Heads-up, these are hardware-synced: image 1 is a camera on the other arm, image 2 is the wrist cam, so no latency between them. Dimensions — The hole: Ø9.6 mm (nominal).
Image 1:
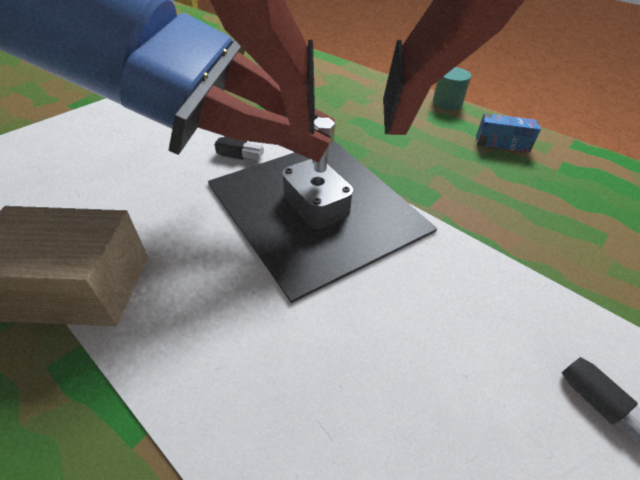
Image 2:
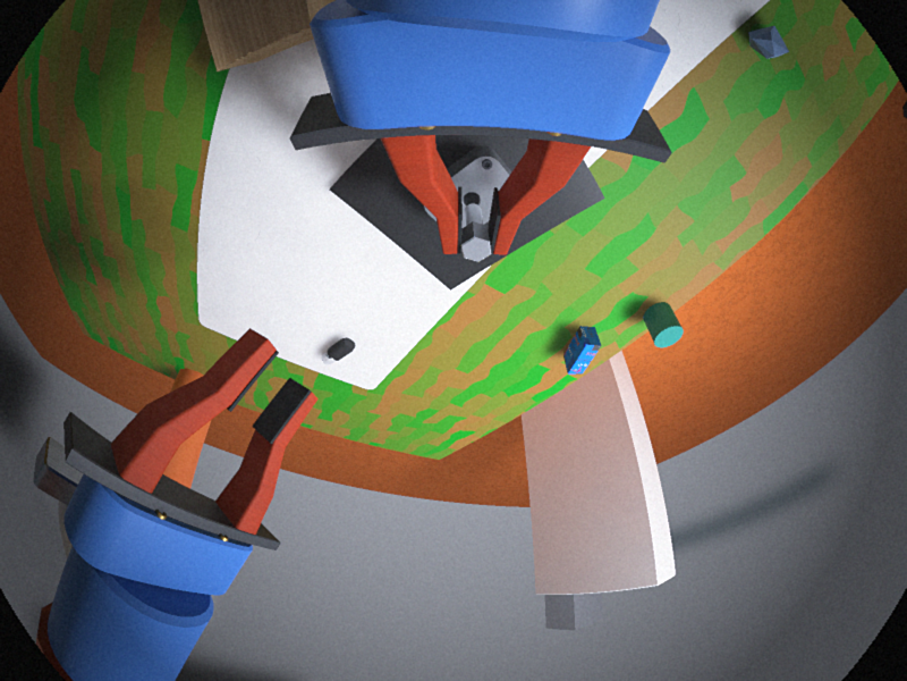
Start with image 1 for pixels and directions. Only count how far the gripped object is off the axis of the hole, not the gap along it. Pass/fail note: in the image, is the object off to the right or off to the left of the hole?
Off to the right
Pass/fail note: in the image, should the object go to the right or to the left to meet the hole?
To the left
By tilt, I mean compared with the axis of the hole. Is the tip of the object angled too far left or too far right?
Too far left
